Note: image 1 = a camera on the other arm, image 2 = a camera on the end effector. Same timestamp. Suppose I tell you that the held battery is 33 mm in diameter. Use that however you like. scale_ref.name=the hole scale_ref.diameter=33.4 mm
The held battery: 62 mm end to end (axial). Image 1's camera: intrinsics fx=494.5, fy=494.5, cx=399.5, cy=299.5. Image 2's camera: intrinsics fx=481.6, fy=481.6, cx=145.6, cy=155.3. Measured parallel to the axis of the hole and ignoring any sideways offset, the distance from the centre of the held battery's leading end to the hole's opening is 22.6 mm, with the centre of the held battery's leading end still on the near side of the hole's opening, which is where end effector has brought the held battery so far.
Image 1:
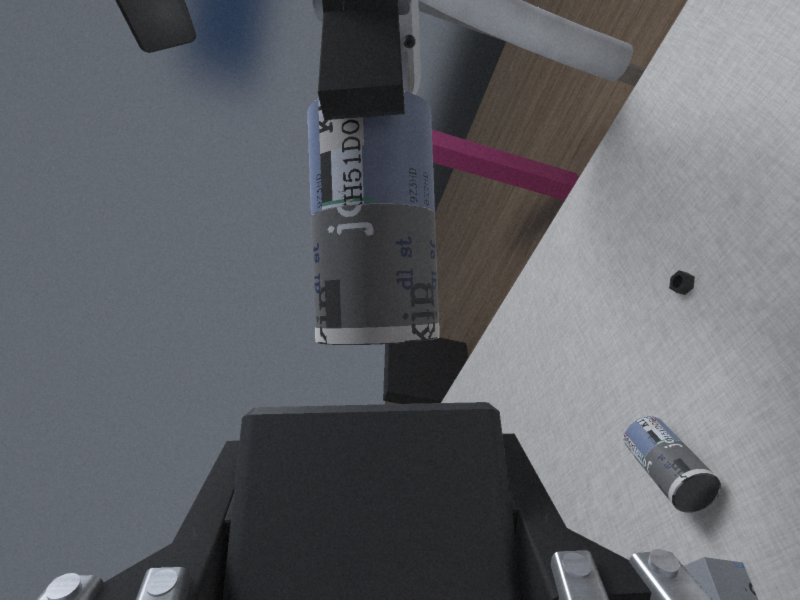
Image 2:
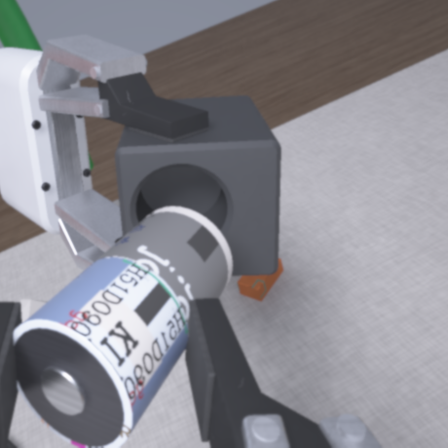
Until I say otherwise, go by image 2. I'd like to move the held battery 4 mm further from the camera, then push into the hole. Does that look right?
No. That move goes the wrong way. Tilt the held battery's rear end 25° to the right, pivoting on its leading end. Shift the held battery 4 mm nearer to the camera. Then slide it straight in.

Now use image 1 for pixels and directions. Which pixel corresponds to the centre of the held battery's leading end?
(377, 340)

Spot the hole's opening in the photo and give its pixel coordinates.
(365, 425)

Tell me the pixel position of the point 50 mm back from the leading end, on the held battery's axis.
(371, 153)

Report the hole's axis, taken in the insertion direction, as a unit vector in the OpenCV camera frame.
[0.04, 0.90, -0.44]

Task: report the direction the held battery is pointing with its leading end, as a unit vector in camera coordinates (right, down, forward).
[0.04, 1.00, -0.01]

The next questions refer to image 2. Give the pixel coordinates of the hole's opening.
(181, 211)

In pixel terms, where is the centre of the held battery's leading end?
(183, 253)

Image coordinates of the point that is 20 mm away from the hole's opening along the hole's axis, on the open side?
(182, 240)

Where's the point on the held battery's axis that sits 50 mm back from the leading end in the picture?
(94, 355)

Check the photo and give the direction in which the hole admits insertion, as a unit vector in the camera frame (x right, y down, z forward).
[0.06, -0.34, 0.94]

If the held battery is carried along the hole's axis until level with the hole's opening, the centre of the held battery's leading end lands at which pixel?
(182, 220)

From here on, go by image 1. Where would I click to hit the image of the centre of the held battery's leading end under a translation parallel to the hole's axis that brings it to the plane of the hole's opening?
(379, 425)

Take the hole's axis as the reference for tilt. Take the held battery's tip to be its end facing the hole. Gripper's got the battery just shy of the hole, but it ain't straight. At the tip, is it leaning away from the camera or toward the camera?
Away

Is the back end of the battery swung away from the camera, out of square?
No
